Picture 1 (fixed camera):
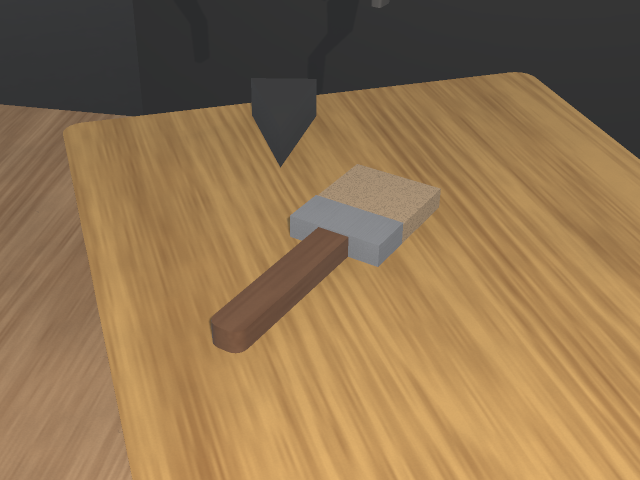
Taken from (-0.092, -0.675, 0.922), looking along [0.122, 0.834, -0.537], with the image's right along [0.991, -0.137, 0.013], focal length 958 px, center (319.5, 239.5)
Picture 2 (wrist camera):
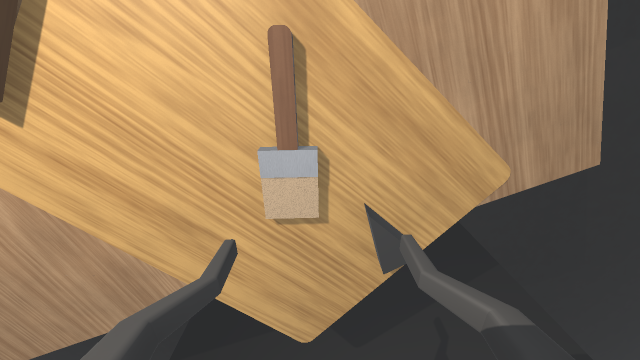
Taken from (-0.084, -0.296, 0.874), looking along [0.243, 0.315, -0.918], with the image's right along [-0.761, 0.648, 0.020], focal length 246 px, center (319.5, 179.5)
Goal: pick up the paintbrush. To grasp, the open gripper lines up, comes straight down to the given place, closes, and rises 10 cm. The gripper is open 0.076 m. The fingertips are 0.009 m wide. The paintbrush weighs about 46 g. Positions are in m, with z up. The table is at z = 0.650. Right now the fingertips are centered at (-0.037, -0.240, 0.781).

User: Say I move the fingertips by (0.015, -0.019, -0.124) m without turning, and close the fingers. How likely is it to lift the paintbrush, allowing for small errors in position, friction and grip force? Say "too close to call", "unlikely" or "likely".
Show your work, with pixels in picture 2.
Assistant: Open fingertips: (248, 155) and (331, 153)
Their height above the table: 0.008 m
Way in: clear.
The fingers overlap it by 0.005 m from their tips.
Width at the pads: 0.052 m
Once gripped, the pads press on it head-on.
Weight: about 46 g
Center of mass: (288, 154), 0.000 m horizontally from the middle of where it's gripped
The pads can hold that.
Answer: likely

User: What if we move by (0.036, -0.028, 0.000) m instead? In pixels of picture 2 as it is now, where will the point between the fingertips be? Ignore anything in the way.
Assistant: (220, 250)

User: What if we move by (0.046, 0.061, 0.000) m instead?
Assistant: (326, 350)

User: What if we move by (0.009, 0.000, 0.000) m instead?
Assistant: (304, 255)

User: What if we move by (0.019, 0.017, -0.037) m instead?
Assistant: (312, 240)
